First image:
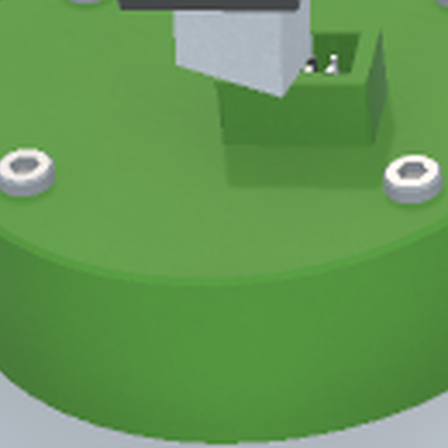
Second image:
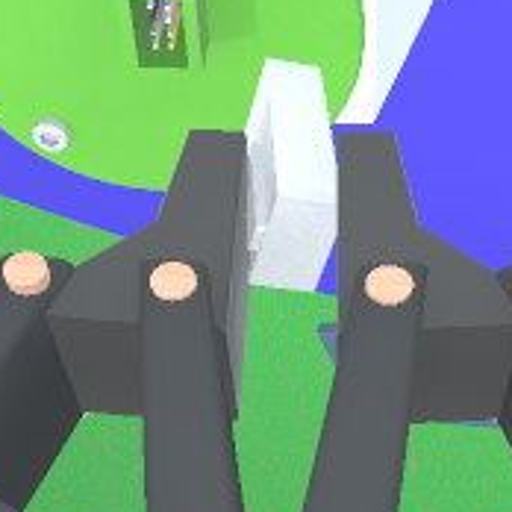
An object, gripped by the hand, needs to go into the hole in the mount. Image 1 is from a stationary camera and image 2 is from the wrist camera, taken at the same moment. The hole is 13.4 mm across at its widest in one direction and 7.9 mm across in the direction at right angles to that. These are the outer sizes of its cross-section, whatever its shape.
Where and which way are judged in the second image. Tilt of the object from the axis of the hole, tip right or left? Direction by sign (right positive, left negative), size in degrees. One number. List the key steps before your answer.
Tip at x=281, y=99
20 mm back along its center line: x=290, y=193
If it were straight, that would be at x=274, y=204
The difference has a component of 13.8 px right
At about 8.18 px/mm, that's 13.8 / 8.18 = 1.7 mm
Its tail end leans asin(1.7 / 20) = 5° that way, so its tip points left
Answer: -5
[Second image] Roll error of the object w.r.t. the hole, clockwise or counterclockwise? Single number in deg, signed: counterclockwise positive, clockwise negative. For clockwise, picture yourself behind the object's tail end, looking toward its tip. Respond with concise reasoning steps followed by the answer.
Across its tip, its midline runs from x=255, y=94 to x=307, y=103
Matched to the hole, that would run from x=254, y=100 to x=308, y=97
So it's rolled about 16° clockwise
Answer: -16
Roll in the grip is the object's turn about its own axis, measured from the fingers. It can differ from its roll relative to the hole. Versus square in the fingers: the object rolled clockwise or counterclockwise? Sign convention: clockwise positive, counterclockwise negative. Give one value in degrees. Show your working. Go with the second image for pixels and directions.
Across its tip, its midline runs from x=255, y=94 to x=307, y=103
Square in the fingers, that would run from x=254, y=100 to x=308, y=97
So it's rolled about 16° clockwise
Answer: 16
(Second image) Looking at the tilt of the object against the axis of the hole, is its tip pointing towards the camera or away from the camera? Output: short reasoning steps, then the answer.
Tip at x=281, y=99
20 mm back along its center line: x=290, y=193
If it were straight, that would be at x=274, y=204
The difference has a component of 12.8 px towards the camera
At about 5.46 px/mm, that's 12.8 / 5.46 = 2.3 mm
Its tail end leans asin(2.3 / 20) = 7° that way, so its tip points away from the camera
Answer: Away
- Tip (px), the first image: x=243, y=62
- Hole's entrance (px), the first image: x=298, y=52
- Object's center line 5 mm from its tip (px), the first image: x=242, y=28
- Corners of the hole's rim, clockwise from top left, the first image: x=246, y=31, x=361, y=32, x=350, y=73, x=234, y=71
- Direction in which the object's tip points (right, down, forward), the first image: [-0.03, 0.76, 0.65]
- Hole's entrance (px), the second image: x=159, y=33
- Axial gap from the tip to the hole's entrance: 12.5 mm
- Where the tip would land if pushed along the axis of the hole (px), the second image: x=285, y=44
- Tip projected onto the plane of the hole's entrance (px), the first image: x=255, y=152
